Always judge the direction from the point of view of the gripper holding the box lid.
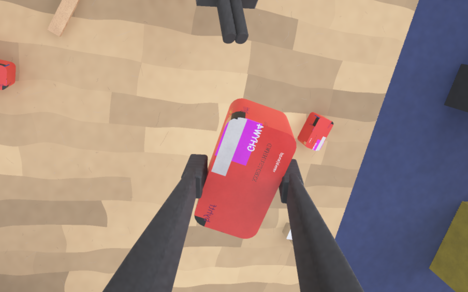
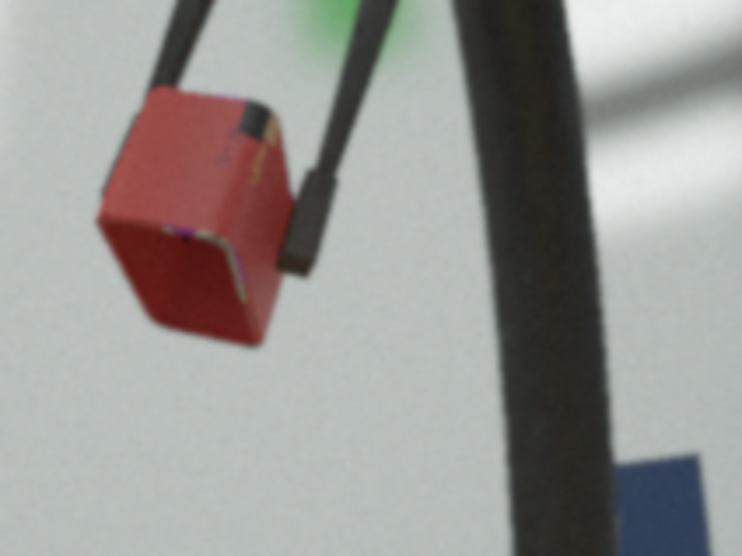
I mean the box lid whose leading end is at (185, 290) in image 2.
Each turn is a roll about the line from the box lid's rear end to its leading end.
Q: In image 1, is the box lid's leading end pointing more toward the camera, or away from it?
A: away
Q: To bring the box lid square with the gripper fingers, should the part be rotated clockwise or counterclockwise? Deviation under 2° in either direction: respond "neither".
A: counterclockwise
